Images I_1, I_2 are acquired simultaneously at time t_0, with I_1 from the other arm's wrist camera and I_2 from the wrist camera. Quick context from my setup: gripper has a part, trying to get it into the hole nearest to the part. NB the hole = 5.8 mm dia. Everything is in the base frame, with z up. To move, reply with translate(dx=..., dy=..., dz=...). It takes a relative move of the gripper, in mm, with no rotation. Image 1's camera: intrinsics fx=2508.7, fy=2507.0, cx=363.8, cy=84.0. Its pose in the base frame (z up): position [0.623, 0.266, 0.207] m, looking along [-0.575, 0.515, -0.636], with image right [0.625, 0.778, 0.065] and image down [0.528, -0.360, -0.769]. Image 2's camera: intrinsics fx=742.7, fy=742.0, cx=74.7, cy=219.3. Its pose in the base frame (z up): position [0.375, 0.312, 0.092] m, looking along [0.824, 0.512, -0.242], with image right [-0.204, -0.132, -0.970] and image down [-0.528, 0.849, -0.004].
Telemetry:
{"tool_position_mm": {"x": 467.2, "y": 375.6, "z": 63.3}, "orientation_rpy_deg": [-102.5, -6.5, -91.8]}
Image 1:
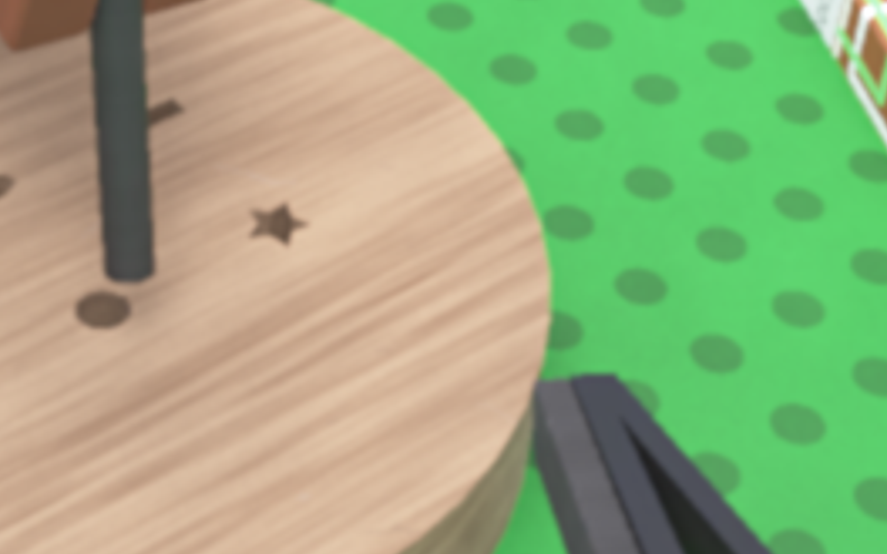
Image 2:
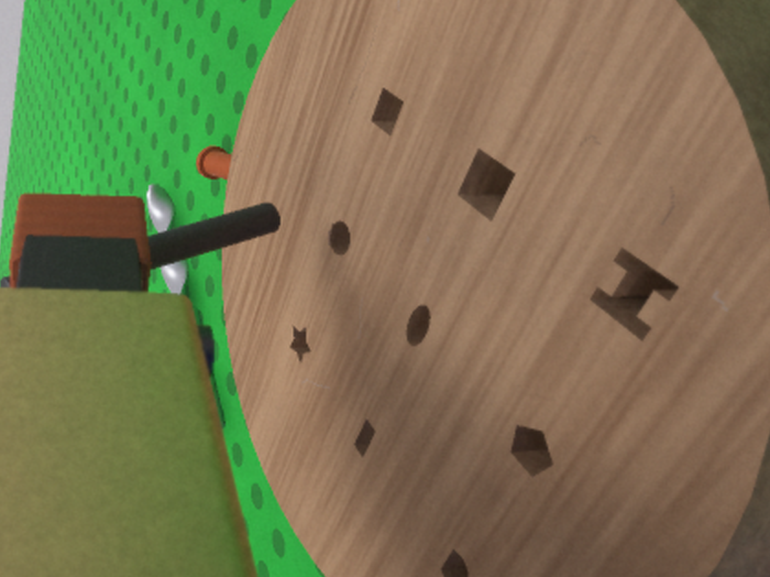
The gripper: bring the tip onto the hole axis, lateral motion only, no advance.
translate(dx=-5.8, dy=0.6, dz=0.0)
